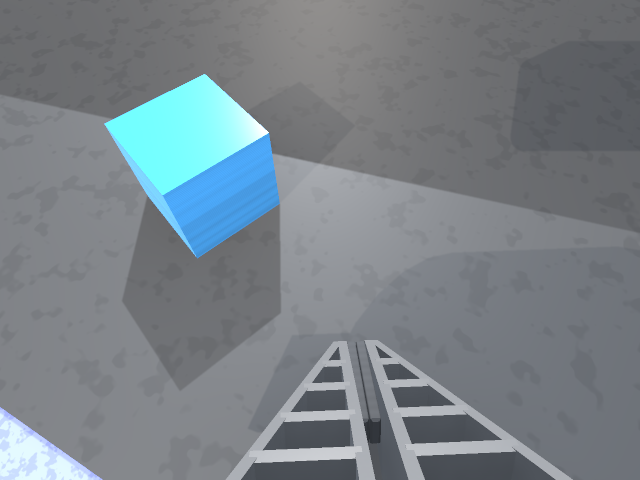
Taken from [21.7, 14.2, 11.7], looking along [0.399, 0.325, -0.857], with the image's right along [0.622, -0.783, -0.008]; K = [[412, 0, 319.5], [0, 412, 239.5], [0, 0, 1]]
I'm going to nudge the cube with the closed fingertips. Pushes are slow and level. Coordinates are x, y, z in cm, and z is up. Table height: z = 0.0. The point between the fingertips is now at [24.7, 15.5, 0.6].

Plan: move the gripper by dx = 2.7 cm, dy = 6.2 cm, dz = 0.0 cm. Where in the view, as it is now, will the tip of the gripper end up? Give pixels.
[255, 179]

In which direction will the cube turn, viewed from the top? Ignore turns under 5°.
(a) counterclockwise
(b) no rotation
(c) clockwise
a

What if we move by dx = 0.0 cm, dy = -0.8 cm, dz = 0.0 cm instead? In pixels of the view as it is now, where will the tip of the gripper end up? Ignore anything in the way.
[380, 370]

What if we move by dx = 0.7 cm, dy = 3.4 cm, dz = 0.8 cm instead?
[277, 250]
